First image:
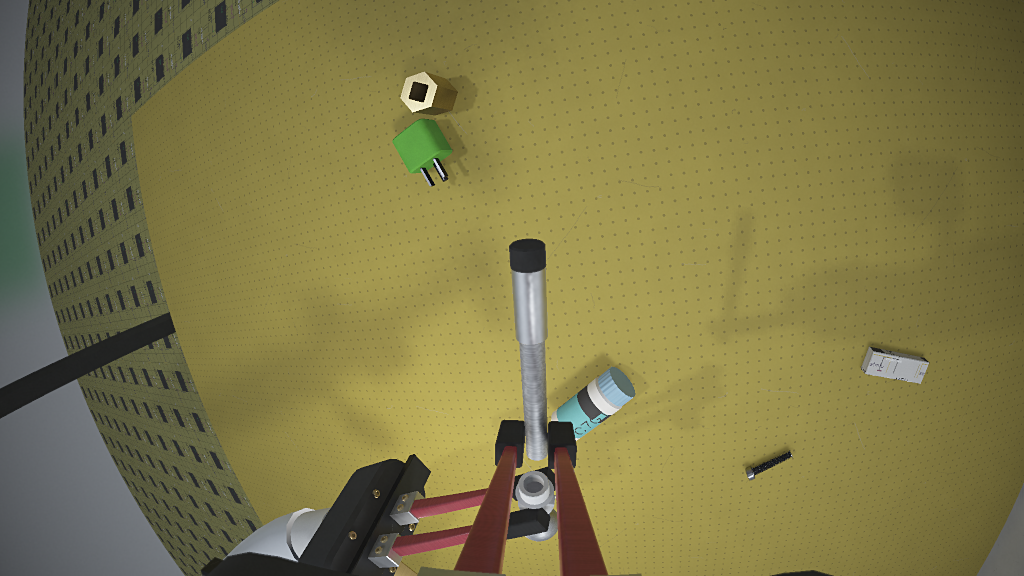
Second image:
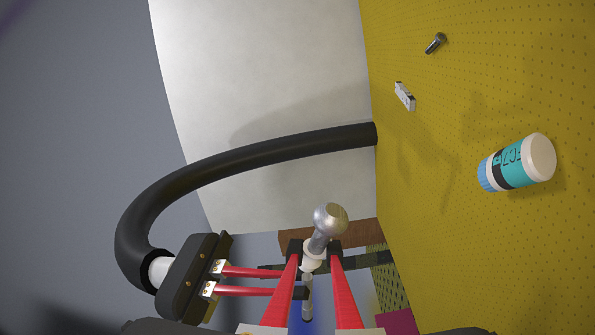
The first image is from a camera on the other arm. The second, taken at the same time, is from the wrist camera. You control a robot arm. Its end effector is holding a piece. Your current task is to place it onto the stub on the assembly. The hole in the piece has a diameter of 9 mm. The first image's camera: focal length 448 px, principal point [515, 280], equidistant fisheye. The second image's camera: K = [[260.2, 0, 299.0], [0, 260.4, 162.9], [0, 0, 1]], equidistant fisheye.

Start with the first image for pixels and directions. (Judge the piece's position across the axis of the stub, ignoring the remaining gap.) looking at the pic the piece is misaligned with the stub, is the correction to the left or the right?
to the right

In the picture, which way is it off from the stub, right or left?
left

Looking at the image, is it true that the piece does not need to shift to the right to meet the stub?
No

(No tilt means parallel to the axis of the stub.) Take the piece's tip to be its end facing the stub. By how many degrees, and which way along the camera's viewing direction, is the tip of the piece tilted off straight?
16° toward the camera

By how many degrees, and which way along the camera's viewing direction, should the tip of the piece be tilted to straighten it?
16° away from the camera

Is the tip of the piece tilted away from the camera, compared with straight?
No

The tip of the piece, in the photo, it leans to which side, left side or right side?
left

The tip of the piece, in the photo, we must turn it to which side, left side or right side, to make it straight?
right
